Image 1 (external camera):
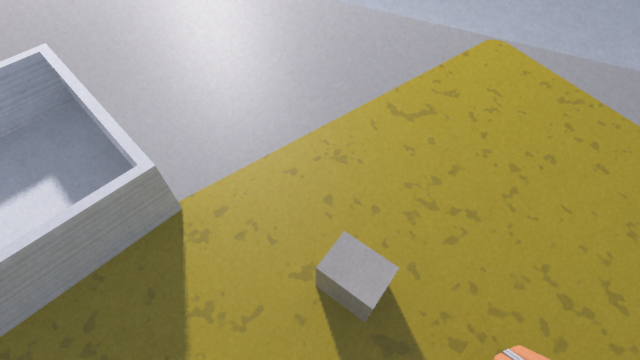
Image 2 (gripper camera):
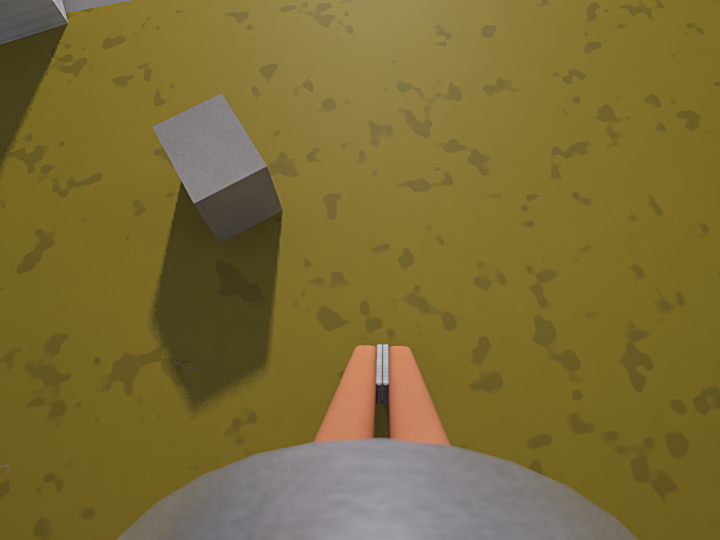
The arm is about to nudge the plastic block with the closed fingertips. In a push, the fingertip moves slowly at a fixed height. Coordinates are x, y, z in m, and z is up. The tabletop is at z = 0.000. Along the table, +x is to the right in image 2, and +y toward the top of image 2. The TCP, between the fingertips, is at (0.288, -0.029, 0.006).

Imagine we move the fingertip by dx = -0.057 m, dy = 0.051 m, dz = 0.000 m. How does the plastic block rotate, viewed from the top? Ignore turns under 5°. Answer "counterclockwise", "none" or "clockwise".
clockwise
